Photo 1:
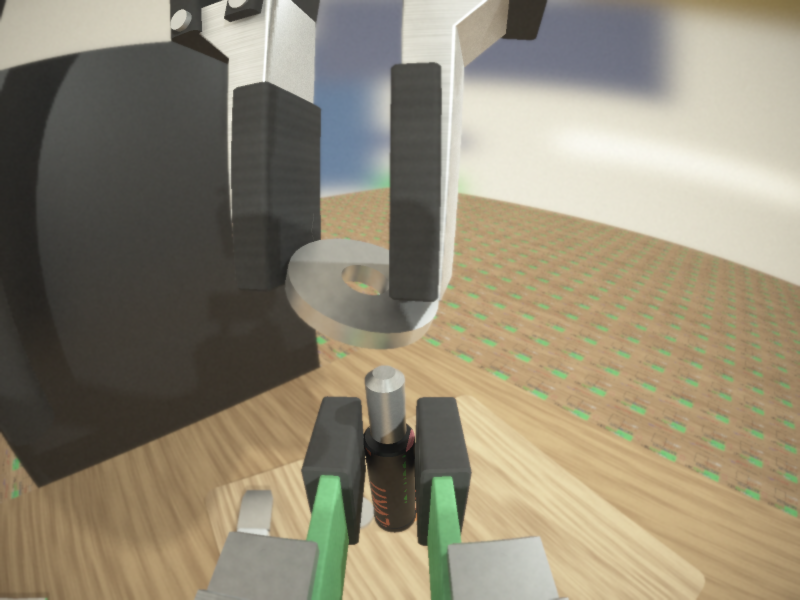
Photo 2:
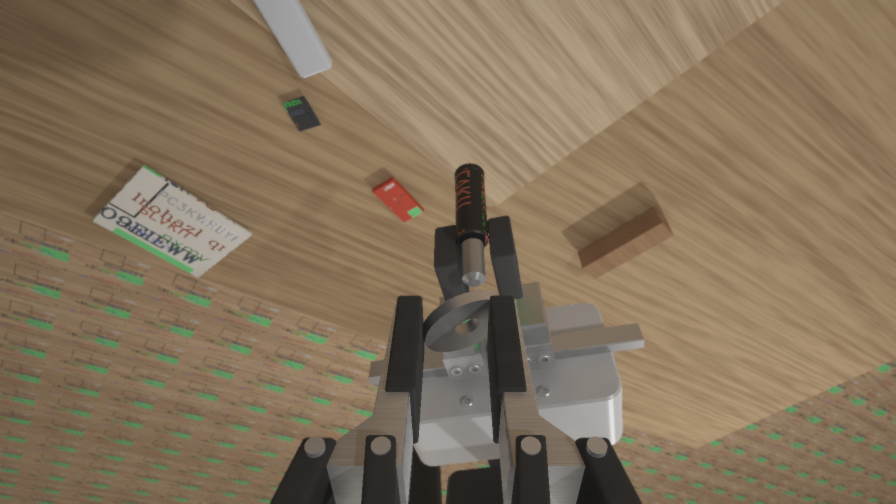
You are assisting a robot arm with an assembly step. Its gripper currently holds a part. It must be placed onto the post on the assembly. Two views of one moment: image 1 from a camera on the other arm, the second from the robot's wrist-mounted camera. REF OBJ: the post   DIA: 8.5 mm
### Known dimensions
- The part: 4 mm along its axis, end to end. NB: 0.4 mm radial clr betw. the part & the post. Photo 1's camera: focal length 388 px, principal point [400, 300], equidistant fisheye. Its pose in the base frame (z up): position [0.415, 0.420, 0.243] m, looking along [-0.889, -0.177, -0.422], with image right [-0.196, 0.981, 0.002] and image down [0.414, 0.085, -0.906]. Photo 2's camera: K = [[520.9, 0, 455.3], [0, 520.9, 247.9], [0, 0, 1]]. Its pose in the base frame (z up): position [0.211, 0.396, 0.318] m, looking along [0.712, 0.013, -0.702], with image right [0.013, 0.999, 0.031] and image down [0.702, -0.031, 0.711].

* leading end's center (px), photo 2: [462, 317]
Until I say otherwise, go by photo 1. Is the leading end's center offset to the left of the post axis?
yes
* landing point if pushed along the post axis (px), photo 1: [366, 362]
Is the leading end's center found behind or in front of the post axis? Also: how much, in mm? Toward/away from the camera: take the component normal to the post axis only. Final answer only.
behind, 3.9 mm
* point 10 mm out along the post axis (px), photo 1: [381, 331]
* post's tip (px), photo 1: [383, 372]
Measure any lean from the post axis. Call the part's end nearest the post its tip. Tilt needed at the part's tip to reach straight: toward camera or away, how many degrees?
Toward, 9°
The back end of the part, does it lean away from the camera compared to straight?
No
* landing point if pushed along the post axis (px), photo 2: [461, 278]
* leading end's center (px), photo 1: [360, 296]
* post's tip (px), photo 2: [474, 283]
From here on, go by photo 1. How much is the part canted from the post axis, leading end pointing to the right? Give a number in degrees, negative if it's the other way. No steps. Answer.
-19
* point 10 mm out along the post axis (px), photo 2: [475, 306]
